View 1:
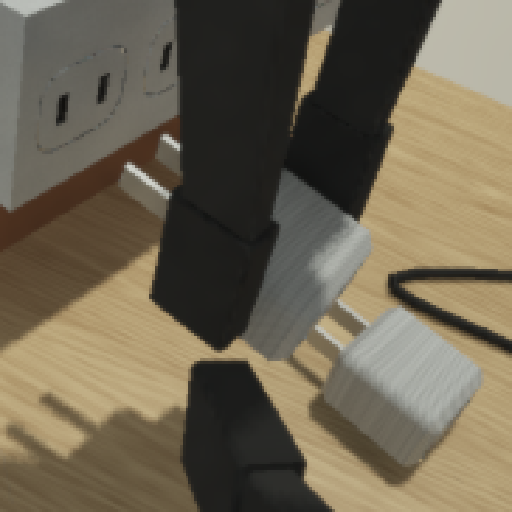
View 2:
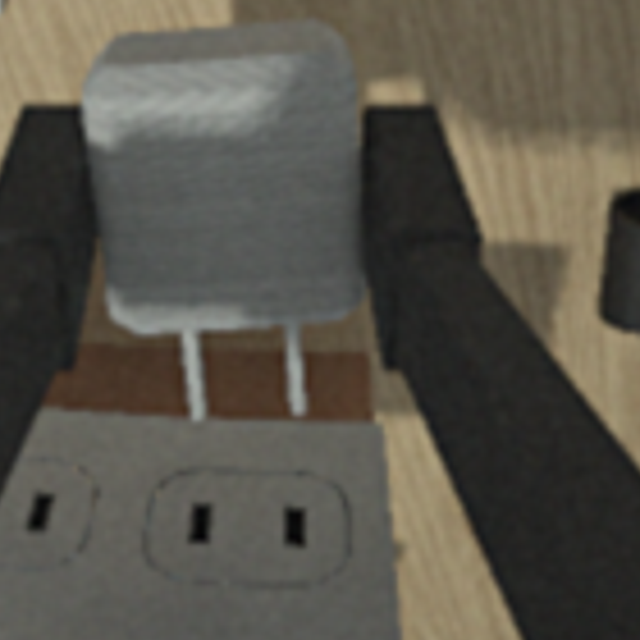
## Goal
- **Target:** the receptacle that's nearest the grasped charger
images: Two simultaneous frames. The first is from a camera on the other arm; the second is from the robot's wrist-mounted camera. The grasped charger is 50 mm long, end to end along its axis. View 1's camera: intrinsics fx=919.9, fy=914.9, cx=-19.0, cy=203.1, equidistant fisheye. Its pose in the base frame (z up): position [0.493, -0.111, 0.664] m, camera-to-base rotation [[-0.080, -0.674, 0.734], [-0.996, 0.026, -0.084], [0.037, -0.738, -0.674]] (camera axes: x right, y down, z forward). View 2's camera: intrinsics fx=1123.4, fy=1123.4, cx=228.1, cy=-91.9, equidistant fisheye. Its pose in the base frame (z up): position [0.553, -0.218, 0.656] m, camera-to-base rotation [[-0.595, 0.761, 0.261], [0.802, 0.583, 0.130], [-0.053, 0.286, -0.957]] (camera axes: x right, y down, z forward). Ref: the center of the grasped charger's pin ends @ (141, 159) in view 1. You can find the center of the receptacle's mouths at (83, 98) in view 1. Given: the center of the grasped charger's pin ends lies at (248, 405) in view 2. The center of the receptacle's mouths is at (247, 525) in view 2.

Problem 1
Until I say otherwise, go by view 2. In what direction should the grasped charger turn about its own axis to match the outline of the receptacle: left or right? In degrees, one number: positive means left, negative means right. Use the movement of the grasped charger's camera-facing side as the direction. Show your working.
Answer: Across its leading end, its midline runs from (193, 408) to (302, 401)
Matched to the receptacle, that would run from (193, 407) to (302, 403)
So it's rolled about 3° right
Answer: 3
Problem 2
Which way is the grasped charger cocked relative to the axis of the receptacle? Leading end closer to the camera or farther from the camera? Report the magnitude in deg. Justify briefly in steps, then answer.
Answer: If it were straight, the grasped charger would be seen about 48° from end-on
It's seen about 56° from end-on
Its rear end leans 56 - 48 = 8° farther from the camera, so its leading end points closer to the camera
Answer: 8° closer
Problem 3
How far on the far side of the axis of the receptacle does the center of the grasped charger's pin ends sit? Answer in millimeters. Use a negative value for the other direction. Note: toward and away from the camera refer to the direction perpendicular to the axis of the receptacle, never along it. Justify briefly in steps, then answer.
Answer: View 2: leading end at (248, 405), receptacle at (247, 525)
View 1: leading end at (141, 159), receptacle at (83, 98)
Let g be the gap along the axis, d the offset away from view 2's camera, and s the offset to the right in view 2
s ≈ -0.2 mm
In view 2 it looks 16.0 mm out along the axis: 0.67 g + 0.74 d = 16.0
In view 1 it looks 4.0 mm across the axis (down is positive): 0.72 d + 0.7 s = 4.0
Solving: g = 17.5 mm, d = 5.8 mm
Answer: 5.8
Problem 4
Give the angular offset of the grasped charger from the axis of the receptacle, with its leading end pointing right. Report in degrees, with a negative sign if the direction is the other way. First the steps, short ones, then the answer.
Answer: Leading end at (248, 405)
30 mm back along its center line: (229, 199)
If it were straight, that would be at (250, 215)
The difference has a component of 21.1 px left
At about 8.47 px/mm, that's 21.1 / 8.47 = 2.5 mm
Its rear end leans asin(2.5 / 30) = 5° that way, so its leading end points right
Answer: 5
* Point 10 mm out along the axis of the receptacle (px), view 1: (117, 121)
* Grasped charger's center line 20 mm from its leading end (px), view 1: (216, 215)
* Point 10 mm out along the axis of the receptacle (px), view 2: (248, 475)
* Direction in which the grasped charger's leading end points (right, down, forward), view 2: [0.08, 0.99, 0.14]
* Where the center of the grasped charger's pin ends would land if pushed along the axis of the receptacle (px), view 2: (247, 496)
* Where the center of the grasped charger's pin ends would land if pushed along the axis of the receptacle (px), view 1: (81, 119)
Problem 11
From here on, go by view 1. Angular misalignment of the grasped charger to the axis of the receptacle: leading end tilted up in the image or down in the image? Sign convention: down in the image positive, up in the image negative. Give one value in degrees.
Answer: -2
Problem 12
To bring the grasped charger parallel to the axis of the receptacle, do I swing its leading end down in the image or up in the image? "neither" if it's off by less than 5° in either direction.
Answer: neither
